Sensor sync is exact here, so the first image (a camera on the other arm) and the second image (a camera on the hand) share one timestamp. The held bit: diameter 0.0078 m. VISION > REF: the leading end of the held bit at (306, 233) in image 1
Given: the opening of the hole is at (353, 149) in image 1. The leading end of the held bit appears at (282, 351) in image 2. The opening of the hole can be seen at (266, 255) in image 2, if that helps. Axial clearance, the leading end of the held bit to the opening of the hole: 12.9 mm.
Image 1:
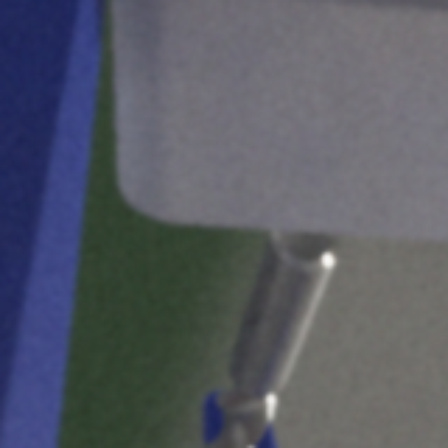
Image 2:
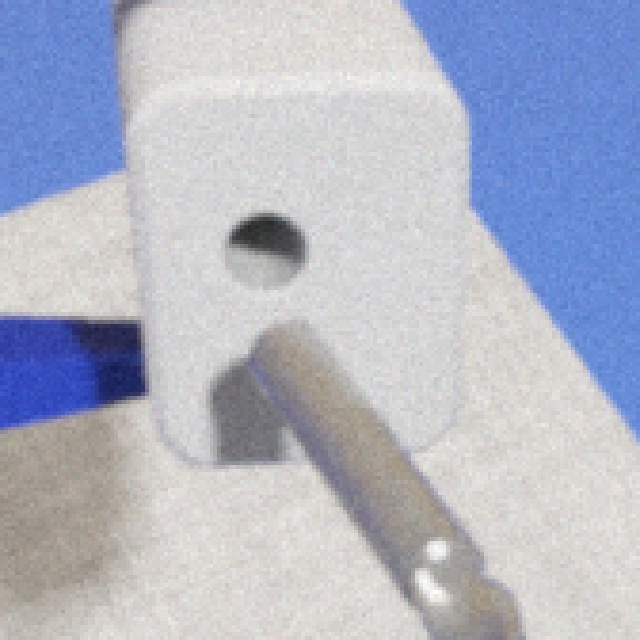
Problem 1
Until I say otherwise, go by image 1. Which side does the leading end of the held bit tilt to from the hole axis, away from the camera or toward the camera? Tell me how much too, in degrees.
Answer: toward, 15°
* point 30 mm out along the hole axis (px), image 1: (339, 341)
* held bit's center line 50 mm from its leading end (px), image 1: (243, 406)
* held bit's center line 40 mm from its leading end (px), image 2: (462, 602)
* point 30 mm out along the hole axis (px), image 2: (301, 385)
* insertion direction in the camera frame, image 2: [-0.21, -0.58, 0.79]
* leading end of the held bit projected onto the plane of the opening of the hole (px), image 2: (269, 297)
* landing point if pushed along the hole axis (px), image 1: (311, 146)
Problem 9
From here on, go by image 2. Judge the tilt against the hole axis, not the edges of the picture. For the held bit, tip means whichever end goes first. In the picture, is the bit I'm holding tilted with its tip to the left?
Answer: Yes
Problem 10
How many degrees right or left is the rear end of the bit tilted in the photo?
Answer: 13° right.
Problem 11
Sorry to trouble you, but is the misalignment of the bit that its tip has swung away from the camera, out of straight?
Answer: No
